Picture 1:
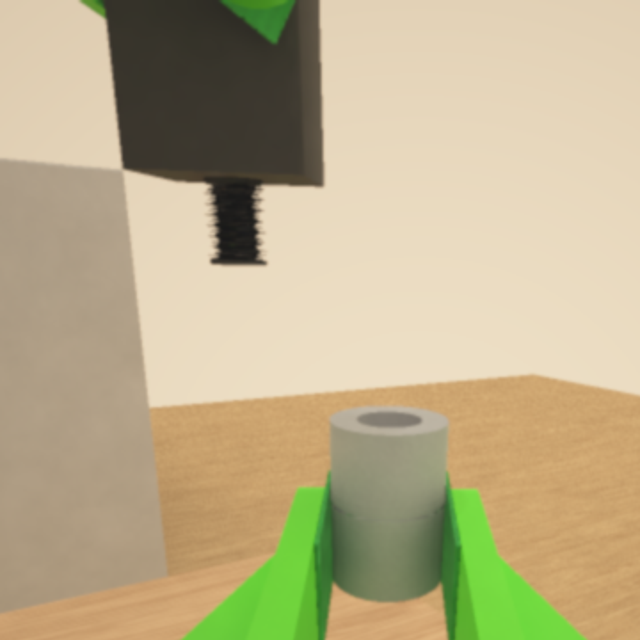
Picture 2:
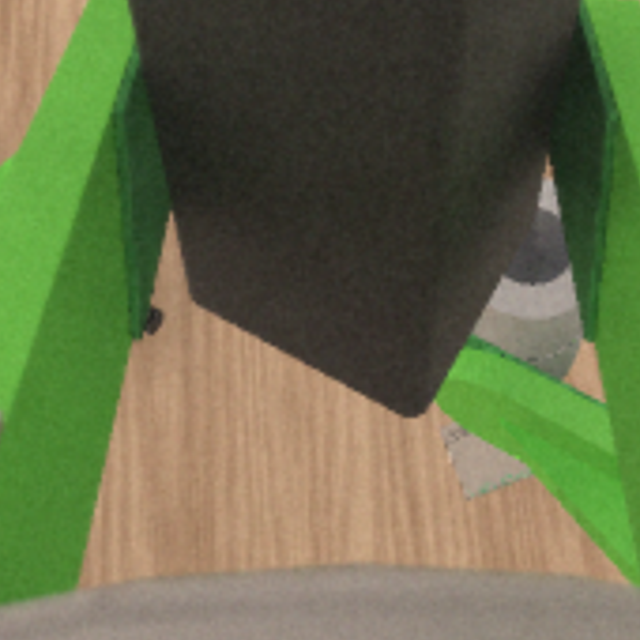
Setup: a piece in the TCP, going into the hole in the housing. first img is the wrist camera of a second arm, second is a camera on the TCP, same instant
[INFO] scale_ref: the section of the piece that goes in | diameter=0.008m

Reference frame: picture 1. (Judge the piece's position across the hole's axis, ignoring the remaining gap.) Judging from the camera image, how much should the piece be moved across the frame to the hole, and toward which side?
19.6 mm toward the right
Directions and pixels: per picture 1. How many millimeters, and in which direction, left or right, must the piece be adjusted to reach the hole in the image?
19.6 mm, right
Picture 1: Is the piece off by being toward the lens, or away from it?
Away from the lens, 10.6 mm.
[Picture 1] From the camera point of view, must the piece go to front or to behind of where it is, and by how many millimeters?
To front, 10.6 mm
